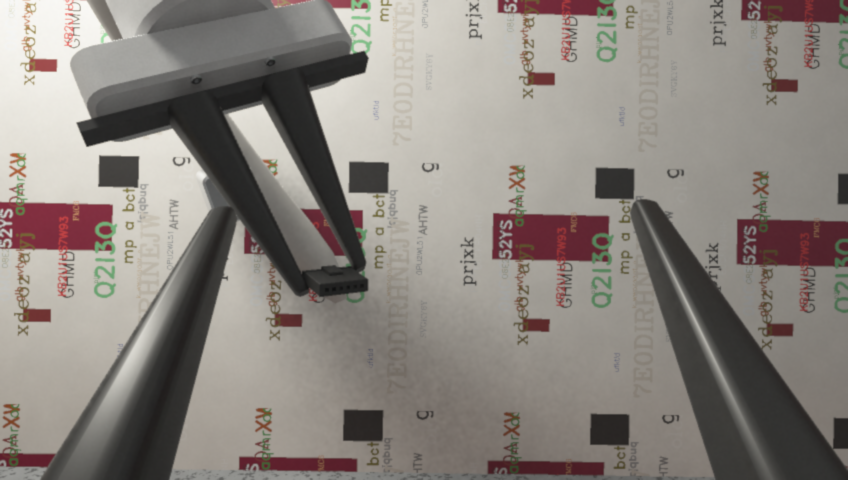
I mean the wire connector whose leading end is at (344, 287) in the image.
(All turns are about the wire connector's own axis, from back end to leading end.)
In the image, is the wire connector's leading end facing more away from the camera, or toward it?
toward
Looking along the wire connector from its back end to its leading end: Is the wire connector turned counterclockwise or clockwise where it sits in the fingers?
counterclockwise
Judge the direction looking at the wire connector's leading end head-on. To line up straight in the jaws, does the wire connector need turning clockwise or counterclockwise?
counterclockwise
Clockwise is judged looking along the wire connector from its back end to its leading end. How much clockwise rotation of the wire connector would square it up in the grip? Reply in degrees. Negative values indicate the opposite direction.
17
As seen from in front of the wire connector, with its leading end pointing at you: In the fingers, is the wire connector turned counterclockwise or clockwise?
clockwise
